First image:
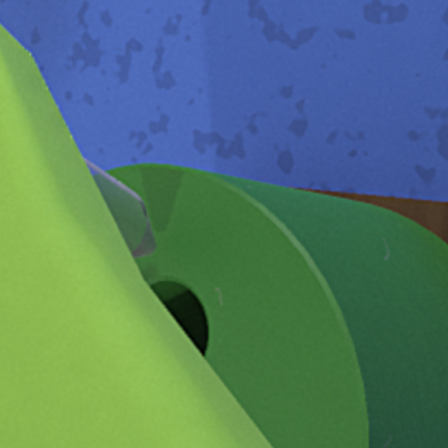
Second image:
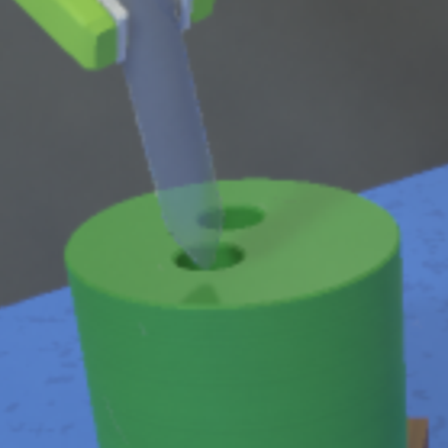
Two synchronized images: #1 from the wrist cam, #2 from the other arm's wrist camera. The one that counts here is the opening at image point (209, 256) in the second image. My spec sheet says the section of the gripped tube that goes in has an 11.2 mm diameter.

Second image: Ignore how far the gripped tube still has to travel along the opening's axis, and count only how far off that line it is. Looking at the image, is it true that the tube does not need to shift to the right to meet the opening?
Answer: No
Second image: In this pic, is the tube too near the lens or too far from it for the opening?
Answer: Too near
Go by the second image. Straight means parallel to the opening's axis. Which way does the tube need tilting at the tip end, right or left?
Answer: Left
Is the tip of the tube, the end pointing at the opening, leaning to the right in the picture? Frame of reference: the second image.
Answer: Yes
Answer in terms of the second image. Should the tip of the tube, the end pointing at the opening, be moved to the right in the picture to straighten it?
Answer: No
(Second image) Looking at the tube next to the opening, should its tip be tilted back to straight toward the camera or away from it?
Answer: Its tip should be tilted back toward the camera.
